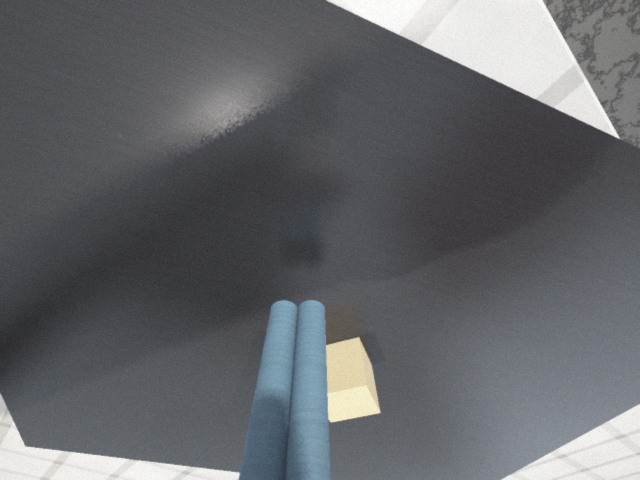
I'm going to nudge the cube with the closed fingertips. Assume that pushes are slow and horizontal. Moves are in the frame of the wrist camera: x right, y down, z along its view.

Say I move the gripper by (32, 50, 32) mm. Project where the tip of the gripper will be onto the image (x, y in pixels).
(354, 384)

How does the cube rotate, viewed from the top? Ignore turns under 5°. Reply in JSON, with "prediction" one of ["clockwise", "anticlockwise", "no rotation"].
{"prediction": "clockwise"}

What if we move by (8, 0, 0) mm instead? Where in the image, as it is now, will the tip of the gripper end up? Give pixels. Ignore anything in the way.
(314, 317)

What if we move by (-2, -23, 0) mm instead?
(294, 271)

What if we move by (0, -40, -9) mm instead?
(296, 236)

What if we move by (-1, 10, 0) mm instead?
(296, 337)
